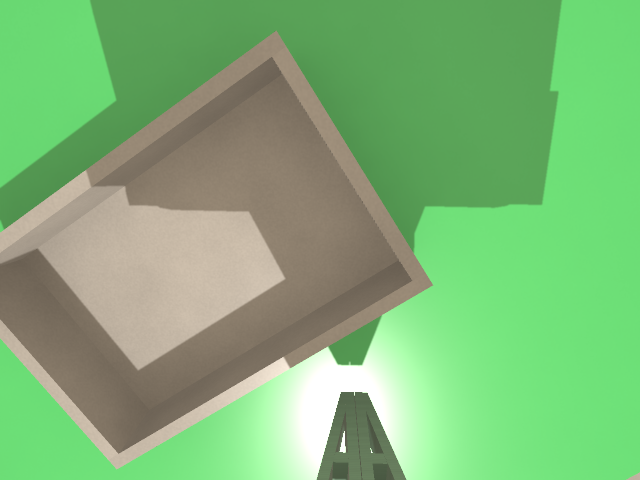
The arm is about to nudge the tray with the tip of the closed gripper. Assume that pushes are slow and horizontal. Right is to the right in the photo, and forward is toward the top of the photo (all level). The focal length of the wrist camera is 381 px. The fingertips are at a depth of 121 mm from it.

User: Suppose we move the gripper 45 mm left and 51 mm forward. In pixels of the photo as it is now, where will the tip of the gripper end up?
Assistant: [200, 241]

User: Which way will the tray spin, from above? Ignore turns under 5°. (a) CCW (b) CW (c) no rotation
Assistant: a

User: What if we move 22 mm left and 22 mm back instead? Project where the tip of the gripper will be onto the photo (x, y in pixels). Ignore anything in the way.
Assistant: [286, 459]
